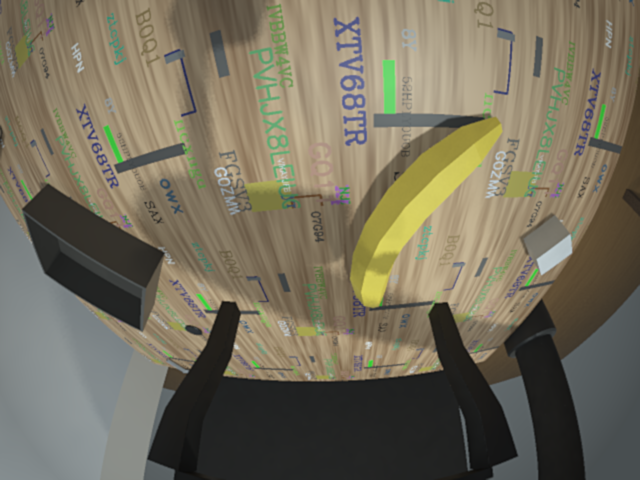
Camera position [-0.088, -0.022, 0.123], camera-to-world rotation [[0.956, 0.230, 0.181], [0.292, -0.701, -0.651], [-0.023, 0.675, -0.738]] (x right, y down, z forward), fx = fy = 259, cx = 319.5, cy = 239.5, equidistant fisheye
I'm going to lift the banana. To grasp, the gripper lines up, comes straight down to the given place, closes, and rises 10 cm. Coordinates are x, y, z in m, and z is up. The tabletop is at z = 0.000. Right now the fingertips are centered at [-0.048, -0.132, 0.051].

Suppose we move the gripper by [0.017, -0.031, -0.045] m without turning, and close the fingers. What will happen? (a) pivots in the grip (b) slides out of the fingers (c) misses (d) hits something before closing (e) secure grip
e
